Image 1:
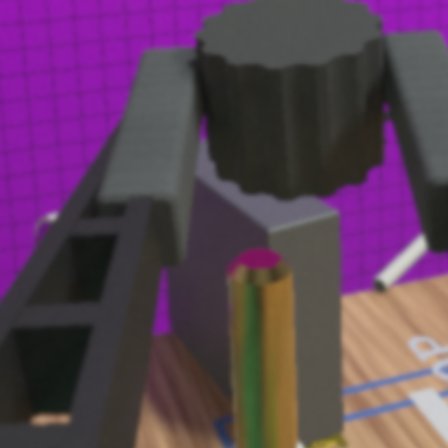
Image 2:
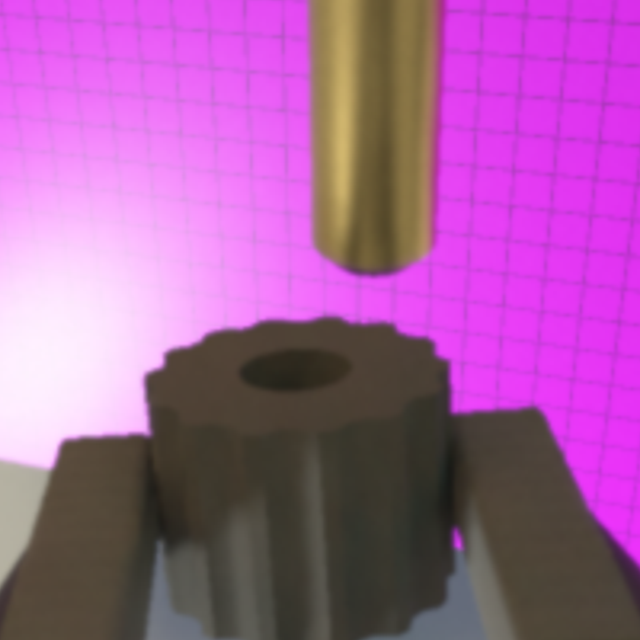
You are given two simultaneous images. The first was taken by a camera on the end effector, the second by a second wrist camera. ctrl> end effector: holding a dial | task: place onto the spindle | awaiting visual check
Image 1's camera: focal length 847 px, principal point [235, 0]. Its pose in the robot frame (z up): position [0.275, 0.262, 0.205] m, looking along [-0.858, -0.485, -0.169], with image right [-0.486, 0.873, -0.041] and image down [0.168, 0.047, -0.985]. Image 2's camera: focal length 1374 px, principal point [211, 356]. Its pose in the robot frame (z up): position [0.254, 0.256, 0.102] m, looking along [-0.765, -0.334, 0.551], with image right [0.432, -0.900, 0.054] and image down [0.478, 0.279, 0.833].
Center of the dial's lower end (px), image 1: [296, 149]
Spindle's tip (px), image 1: [259, 258]
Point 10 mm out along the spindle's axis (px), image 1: [256, 189]
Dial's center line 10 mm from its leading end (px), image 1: [292, 86]
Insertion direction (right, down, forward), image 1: [0.04, 0.98, 0.17]
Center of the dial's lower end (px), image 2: [295, 369]
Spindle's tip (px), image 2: [373, 256]
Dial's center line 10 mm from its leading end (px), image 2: [302, 479]
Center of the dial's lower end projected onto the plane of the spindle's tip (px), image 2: [291, 222]
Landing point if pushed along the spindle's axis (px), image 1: [299, 239]
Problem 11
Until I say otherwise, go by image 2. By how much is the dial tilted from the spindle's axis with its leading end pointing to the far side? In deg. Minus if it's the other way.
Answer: 11.8
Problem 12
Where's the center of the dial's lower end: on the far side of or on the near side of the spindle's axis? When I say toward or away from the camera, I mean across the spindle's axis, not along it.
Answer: Far side
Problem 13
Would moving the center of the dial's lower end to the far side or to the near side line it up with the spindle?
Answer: Near side
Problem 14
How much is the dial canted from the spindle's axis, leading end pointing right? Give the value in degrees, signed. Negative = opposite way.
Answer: -2.7
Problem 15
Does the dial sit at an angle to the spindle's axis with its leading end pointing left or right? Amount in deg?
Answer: 2.7 deg left
